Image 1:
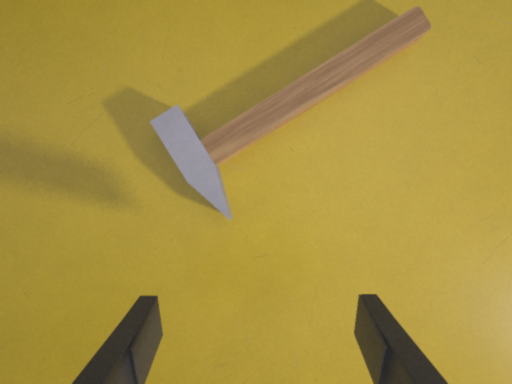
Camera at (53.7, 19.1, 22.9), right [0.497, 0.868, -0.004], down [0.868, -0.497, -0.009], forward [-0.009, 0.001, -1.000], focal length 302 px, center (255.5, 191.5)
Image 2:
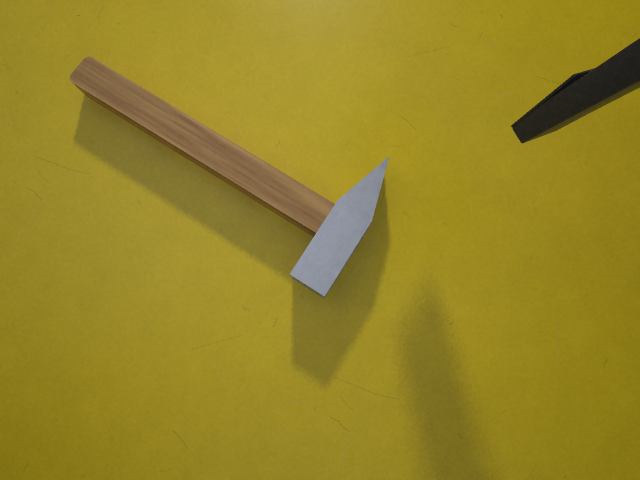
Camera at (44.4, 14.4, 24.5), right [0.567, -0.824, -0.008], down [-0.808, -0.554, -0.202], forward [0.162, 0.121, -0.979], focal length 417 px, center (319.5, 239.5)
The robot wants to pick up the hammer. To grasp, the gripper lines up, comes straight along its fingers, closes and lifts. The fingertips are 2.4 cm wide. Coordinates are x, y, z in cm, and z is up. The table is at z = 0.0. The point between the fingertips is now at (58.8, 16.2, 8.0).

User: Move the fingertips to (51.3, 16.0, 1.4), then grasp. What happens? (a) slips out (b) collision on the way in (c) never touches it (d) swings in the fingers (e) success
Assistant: e

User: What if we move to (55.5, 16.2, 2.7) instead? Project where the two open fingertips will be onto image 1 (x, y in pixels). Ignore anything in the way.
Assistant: (160, 239) and (304, 238)

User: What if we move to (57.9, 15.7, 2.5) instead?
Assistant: (173, 274) and (316, 273)
